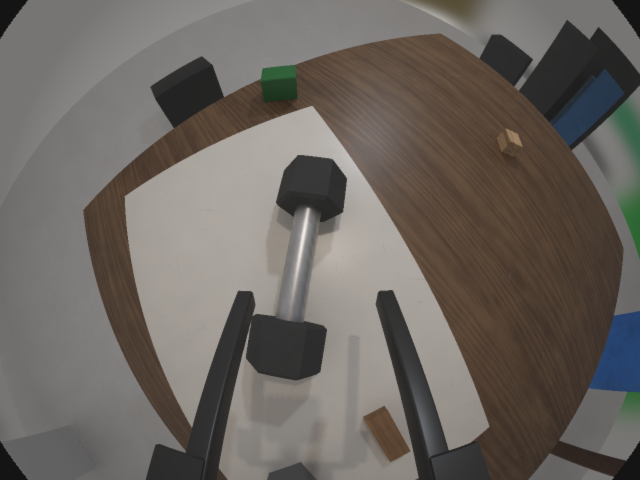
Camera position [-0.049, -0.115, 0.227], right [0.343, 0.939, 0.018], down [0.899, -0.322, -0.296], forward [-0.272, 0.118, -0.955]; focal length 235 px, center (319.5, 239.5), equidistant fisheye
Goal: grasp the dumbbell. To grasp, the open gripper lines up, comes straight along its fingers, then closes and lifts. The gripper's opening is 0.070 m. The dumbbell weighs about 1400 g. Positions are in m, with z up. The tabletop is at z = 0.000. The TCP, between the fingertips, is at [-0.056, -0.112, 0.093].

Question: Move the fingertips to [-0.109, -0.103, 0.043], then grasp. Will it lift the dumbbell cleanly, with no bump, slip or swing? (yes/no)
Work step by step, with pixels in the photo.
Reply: Open fingertips: [263, 236] and [347, 236]
Their height above the table: 0.043 m
Way in: clear.
The fingers overlap it by 0.001 m from their tips.
They only catch its edge, so the first finger pushes it aside.
Answer: no

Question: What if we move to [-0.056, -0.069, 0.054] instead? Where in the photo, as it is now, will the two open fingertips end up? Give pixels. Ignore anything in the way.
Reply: [323, 281] and [412, 278]

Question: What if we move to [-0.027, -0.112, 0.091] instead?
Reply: [271, 343] and [392, 340]

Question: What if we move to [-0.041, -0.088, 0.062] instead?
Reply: [305, 309] and [402, 305]

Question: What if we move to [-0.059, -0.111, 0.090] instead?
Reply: [256, 292] and [374, 291]
